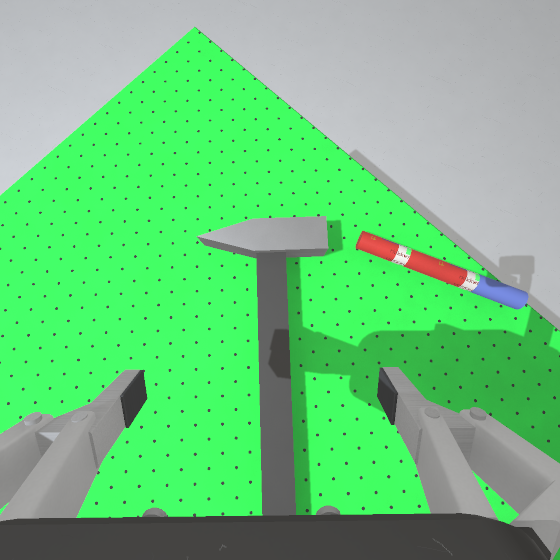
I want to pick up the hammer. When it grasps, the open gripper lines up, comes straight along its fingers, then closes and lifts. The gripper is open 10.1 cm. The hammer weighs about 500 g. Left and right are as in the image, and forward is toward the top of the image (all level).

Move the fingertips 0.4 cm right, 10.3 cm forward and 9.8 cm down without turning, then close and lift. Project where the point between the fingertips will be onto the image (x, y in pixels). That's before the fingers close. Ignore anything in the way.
[275, 229]

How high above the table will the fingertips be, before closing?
2.2 cm

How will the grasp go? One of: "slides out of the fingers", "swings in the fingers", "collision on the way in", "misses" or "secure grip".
collision on the way in

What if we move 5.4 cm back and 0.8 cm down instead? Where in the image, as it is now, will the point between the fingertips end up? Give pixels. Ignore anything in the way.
[261, 511]

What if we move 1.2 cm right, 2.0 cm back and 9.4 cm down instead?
[285, 388]

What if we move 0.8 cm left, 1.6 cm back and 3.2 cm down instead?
[250, 404]

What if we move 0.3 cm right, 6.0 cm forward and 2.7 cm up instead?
[268, 229]
